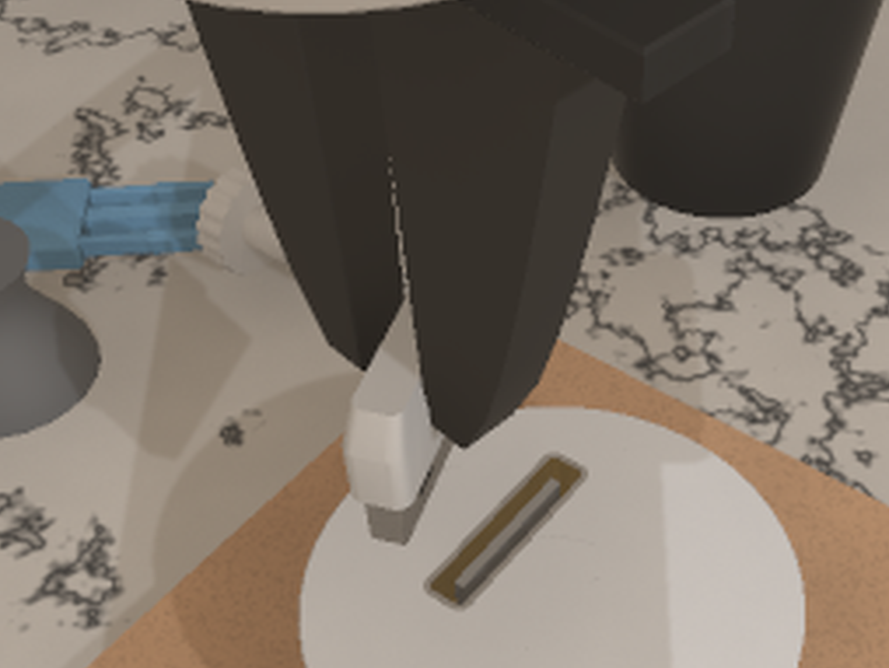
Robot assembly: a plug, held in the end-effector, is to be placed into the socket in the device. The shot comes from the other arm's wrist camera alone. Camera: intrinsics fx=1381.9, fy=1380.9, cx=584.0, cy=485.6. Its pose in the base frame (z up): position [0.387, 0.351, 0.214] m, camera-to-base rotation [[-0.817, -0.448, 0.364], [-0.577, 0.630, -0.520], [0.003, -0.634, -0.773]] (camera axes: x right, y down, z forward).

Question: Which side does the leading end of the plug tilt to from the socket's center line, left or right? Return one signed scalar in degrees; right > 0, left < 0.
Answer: 0
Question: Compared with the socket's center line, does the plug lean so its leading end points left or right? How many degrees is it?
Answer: 0°
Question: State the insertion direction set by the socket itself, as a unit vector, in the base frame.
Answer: [0.00, 0.00, -1.00]
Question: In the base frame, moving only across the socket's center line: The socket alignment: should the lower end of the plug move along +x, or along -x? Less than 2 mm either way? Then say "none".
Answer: -x
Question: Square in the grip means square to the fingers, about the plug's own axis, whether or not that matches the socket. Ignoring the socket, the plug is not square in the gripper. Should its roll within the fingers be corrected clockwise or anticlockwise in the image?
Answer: Clockwise
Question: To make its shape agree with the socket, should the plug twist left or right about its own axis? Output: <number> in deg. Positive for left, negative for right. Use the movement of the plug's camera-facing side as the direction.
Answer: +19
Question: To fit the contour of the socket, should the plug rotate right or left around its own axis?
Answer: left
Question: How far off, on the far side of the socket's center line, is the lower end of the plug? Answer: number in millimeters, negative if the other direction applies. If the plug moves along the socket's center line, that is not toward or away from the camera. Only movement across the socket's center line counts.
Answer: +4
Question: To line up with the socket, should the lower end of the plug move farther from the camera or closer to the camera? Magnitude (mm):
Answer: closer, 4 mm
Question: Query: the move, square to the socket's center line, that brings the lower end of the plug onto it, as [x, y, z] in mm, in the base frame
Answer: [-11.9, -5.4, 0.0]
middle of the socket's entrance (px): [508, 528]
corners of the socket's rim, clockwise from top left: [552, 455], [584, 472], [460, 607], [427, 587]
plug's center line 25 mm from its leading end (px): [411, 351]
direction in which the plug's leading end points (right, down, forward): [0.00, 0.63, 0.77]
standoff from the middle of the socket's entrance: 14 mm
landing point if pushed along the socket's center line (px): [433, 516]
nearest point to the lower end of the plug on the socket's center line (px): [505, 474]
